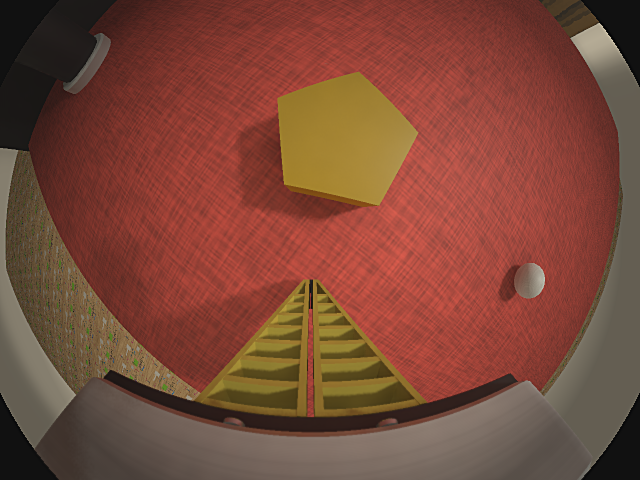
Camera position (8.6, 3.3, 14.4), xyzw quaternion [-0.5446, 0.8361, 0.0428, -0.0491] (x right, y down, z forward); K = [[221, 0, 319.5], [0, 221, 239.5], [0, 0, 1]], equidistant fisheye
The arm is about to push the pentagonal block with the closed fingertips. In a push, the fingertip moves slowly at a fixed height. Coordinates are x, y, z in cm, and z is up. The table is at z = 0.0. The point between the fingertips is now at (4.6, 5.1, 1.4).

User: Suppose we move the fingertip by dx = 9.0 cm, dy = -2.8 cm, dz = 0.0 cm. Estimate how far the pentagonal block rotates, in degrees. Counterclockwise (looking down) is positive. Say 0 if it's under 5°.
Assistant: -37

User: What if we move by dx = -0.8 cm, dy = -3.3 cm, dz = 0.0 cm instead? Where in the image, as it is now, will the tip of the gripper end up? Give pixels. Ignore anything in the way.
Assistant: (364, 274)
